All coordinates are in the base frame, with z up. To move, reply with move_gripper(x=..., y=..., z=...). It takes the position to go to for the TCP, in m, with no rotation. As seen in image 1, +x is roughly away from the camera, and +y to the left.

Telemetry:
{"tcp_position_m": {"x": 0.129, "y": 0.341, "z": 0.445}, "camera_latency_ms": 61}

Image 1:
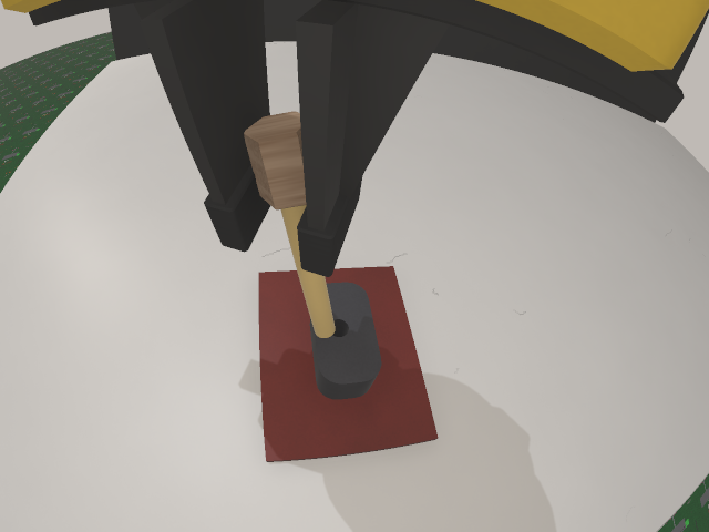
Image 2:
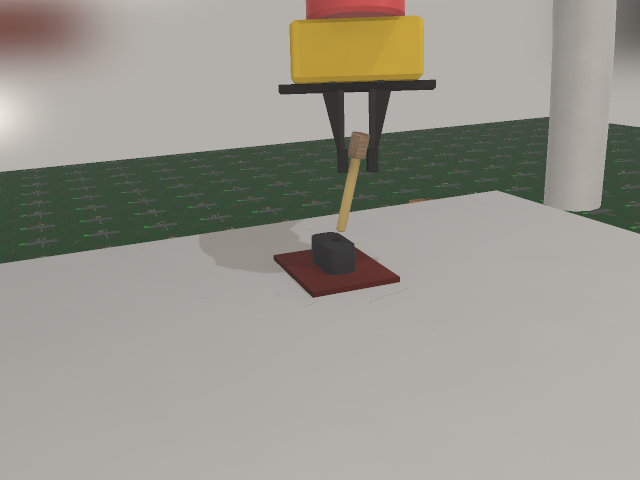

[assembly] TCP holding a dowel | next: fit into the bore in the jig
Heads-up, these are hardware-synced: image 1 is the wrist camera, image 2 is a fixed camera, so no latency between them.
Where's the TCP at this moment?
{"x": 0.129, "y": 0.341, "z": 0.445}
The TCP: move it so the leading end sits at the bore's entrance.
move_gripper(x=0.133, y=0.336, z=0.439)
